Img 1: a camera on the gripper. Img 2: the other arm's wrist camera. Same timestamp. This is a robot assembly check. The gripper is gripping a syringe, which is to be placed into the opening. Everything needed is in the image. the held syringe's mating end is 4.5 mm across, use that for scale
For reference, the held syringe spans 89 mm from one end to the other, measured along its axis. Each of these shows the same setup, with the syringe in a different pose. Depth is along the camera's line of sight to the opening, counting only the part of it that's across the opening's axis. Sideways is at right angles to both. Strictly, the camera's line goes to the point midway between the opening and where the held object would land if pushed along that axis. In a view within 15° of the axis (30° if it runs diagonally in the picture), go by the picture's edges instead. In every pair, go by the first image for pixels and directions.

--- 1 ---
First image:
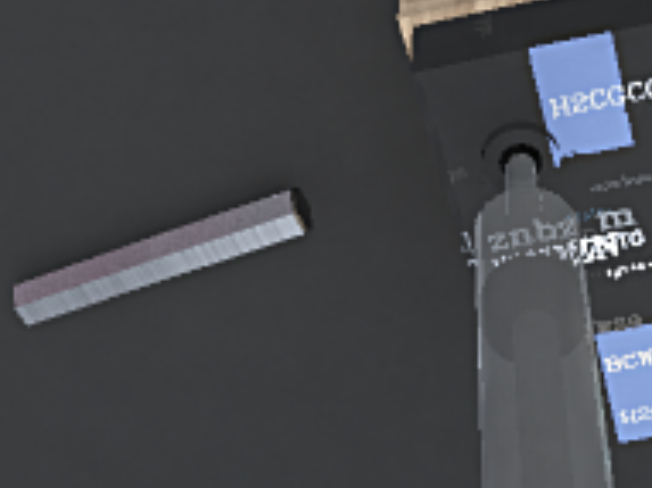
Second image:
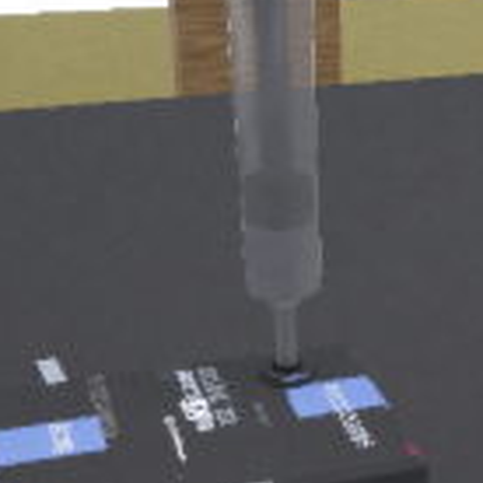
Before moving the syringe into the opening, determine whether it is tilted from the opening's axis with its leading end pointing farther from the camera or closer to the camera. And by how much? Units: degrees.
0°
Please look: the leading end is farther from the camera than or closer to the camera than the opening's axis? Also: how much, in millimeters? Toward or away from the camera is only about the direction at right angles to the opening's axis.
0.0 mm
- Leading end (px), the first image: [521, 165]
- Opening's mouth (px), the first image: [520, 162]
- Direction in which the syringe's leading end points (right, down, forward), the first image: [-0.02, -0.64, 0.76]

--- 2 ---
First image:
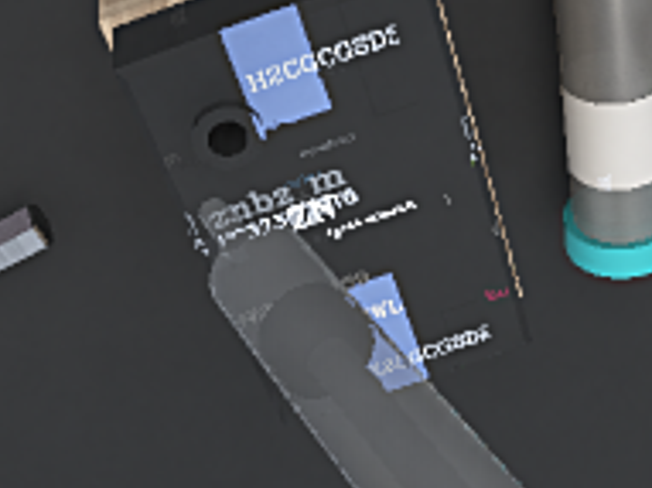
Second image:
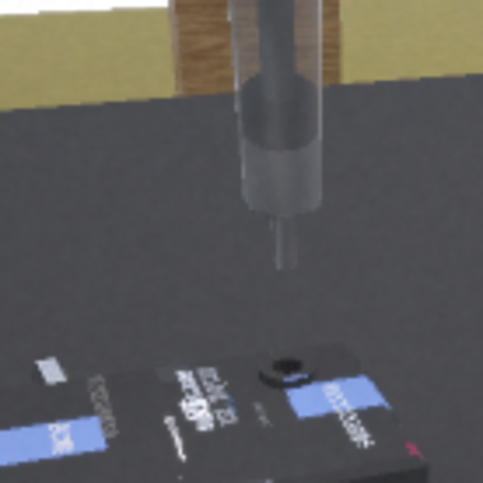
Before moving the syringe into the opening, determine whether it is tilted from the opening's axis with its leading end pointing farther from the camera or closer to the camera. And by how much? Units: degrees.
0°
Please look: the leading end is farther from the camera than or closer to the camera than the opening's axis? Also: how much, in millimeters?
0.7 mm closer
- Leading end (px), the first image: [212, 210]
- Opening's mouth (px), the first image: [228, 139]
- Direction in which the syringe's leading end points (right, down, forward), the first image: [-0.53, -0.54, 0.65]

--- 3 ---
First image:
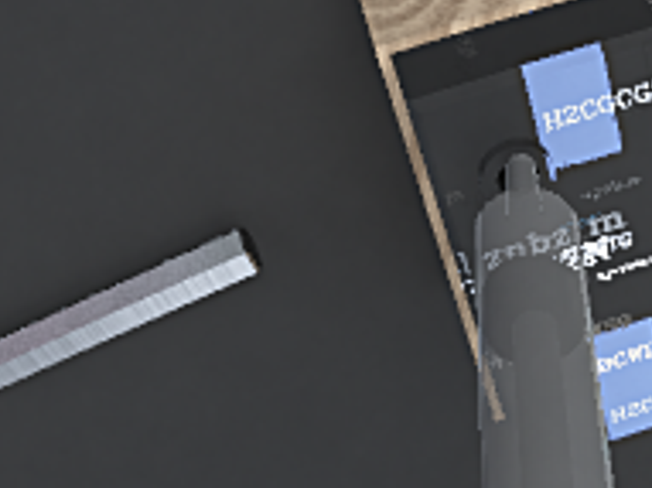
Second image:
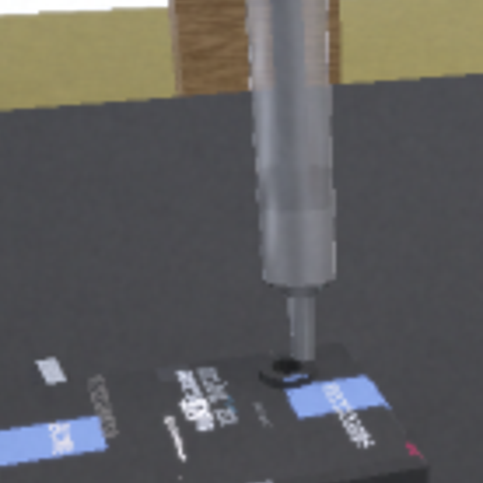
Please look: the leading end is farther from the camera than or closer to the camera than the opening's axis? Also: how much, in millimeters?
2.7 mm closer
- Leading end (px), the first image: [521, 165]
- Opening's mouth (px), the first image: [518, 178]
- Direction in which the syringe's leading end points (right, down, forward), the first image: [-0.02, -0.64, 0.76]

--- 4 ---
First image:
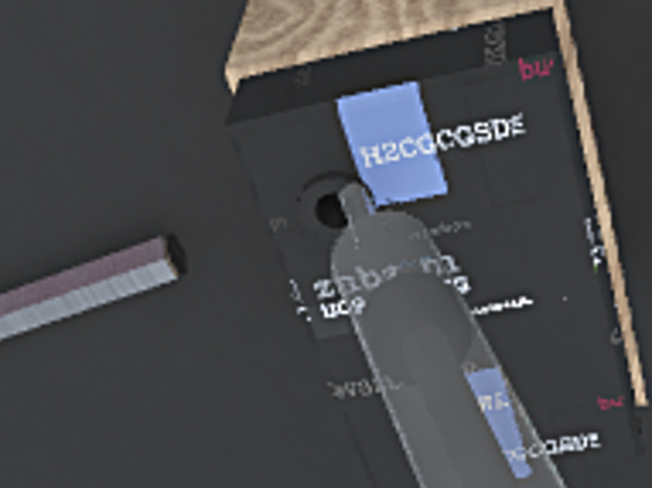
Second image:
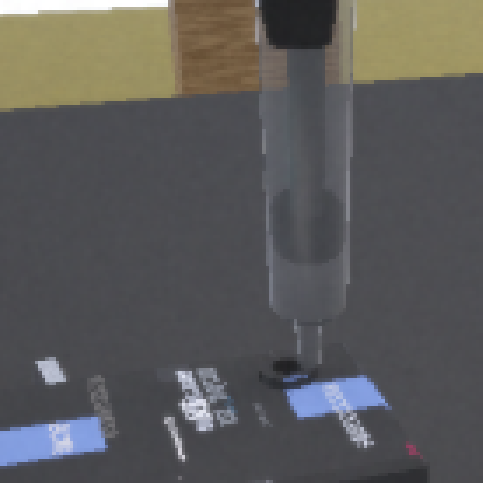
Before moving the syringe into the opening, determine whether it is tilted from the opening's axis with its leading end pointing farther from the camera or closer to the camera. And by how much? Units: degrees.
4° farther
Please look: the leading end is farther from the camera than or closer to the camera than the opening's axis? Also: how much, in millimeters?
4.2 mm closer
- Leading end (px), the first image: [353, 195]
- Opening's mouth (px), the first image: [335, 211]
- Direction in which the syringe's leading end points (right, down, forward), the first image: [-0.31, -0.58, 0.75]
